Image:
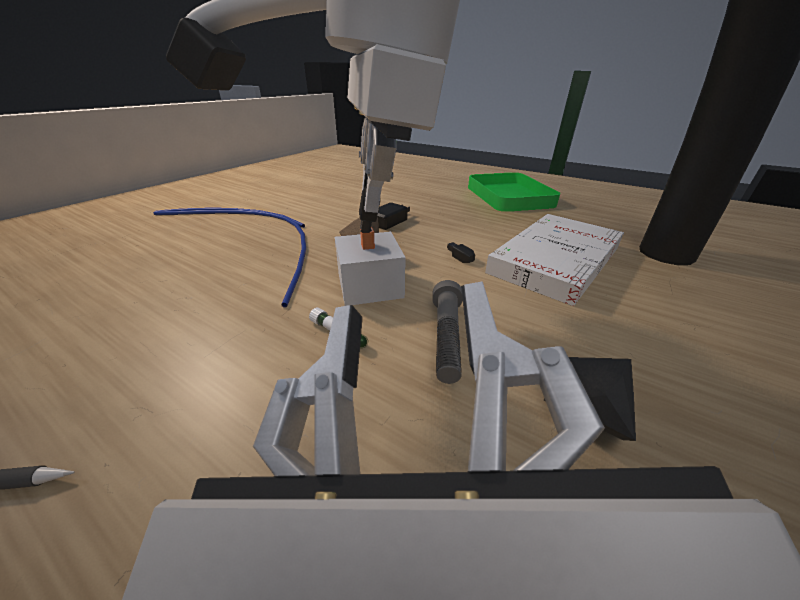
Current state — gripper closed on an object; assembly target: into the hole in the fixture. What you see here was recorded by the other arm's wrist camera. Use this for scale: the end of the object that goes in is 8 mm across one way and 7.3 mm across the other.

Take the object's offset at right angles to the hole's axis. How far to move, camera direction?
14.7 mm away from the camera.

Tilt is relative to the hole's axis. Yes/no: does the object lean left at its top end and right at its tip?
no

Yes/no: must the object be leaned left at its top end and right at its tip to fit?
yes

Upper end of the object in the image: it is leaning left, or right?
right

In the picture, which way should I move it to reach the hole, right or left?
right
